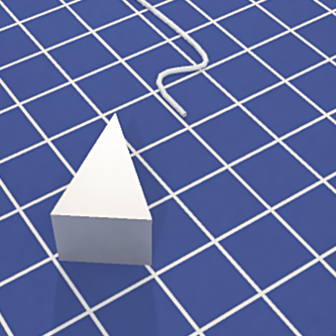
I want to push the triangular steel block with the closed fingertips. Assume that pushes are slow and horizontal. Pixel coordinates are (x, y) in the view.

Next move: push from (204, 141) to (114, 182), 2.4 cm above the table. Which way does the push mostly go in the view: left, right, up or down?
left

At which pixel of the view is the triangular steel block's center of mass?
(107, 204)

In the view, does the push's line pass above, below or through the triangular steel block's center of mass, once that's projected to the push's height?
Above it

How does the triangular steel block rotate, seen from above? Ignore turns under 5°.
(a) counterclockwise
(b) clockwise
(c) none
a
